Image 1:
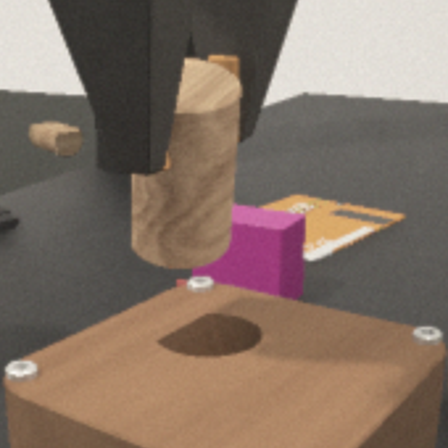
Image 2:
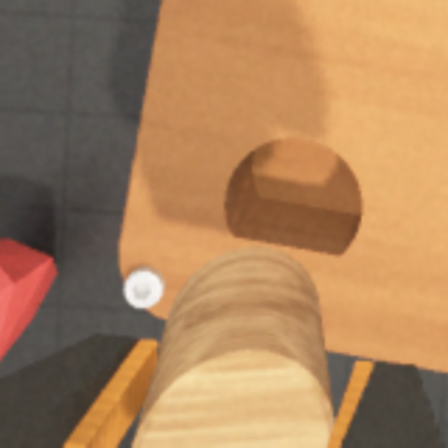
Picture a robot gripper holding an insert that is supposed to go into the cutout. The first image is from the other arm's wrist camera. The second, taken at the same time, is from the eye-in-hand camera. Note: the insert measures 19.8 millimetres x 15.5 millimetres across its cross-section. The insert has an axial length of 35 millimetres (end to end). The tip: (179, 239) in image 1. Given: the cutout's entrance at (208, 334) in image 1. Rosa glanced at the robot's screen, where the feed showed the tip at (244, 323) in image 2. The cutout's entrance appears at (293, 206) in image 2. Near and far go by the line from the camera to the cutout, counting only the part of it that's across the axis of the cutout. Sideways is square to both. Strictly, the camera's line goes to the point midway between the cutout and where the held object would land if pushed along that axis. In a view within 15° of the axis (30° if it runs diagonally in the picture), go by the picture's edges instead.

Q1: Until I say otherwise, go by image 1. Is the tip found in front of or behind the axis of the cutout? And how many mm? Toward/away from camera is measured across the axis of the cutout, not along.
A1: 4.0 mm behind
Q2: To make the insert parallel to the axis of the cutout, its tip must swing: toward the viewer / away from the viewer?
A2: toward
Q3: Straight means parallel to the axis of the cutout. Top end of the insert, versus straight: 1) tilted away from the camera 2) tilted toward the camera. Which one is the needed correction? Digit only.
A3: 1
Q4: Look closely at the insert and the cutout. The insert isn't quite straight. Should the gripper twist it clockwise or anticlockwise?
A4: clockwise
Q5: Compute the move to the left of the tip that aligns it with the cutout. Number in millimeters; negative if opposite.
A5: -5.7
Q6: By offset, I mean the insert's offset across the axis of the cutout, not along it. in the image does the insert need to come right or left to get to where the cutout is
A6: right
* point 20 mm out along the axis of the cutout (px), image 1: (208, 238)
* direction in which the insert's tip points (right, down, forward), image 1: [-0.01, 0.86, 0.51]
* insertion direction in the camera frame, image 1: [0.02, 0.98, 0.18]
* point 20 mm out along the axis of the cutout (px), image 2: (249, 280)
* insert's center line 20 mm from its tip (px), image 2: (239, 393)
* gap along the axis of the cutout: 18.5 mm
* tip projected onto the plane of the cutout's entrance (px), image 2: (286, 249)
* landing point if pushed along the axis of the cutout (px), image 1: (180, 326)
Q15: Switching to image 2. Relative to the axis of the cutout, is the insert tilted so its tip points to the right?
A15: no
